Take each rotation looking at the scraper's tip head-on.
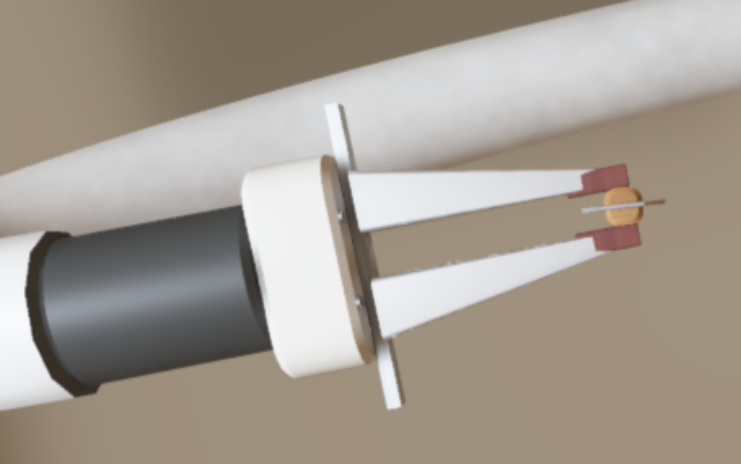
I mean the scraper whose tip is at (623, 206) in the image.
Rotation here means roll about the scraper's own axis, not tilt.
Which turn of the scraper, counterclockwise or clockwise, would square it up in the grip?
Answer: counterclockwise
